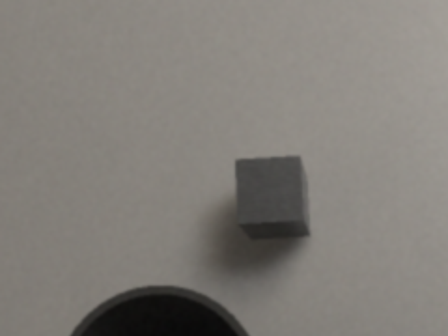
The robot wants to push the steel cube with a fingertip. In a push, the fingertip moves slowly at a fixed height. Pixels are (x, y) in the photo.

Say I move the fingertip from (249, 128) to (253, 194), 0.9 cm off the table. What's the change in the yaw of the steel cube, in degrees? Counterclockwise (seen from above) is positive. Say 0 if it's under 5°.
26
